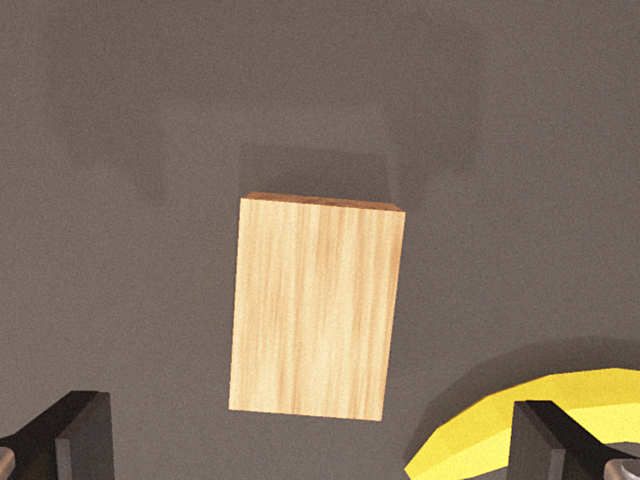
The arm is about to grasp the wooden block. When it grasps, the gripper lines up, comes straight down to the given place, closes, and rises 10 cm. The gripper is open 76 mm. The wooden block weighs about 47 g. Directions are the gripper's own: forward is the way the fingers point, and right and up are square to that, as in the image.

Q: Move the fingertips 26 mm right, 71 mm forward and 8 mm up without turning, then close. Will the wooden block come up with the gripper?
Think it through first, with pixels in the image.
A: Open fingertips: (280, 300) and (506, 305)
Their height above the table: 8 mm
Way in: a finger hits the wooden block at (269, 352).
Answer: No.
